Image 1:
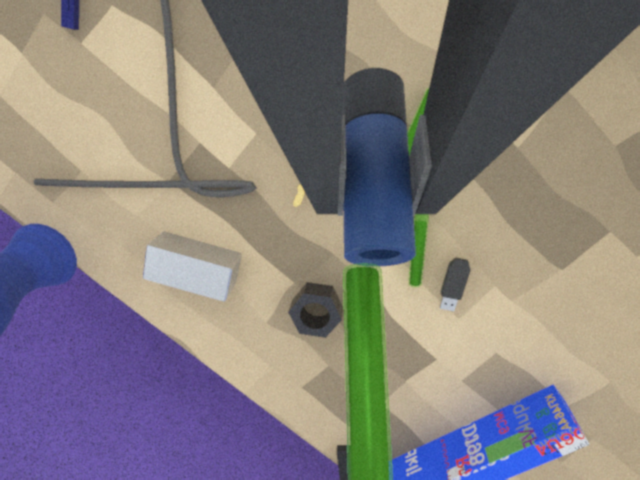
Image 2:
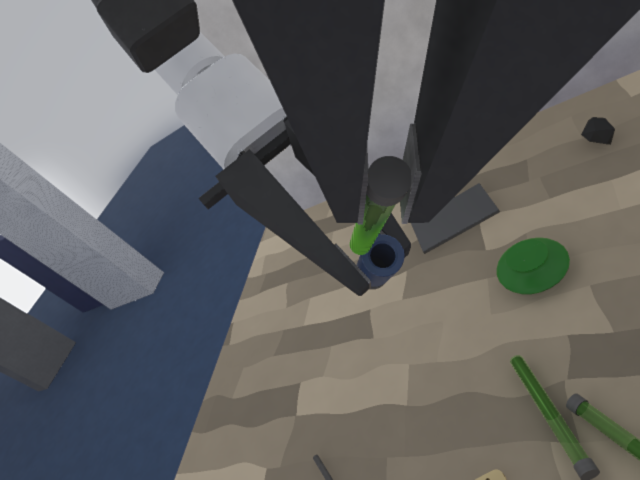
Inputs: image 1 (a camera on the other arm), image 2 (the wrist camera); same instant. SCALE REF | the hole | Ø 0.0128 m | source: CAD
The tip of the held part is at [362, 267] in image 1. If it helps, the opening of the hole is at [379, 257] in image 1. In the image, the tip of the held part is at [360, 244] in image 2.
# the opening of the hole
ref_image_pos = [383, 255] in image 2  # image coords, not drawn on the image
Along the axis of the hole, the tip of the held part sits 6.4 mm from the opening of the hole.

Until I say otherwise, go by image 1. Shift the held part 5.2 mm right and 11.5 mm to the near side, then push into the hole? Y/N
No. That move goes the wrong way. Move the held part 5.2 mm right and 11.5 mm to the far side. Then slide it straight in.

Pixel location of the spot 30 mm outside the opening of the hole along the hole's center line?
[383, 358]

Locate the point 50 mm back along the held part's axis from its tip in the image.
[369, 467]

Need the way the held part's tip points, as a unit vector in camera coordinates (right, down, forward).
[-0.01, -0.95, 0.32]

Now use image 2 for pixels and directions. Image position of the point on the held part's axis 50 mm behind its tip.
[371, 218]

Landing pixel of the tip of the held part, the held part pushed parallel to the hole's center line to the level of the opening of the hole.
[359, 247]

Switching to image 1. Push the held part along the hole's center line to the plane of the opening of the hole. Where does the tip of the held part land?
[361, 245]

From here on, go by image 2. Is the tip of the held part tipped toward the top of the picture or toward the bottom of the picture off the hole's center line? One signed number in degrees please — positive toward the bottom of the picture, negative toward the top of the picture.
0

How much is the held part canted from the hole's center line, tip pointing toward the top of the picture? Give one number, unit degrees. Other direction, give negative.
0
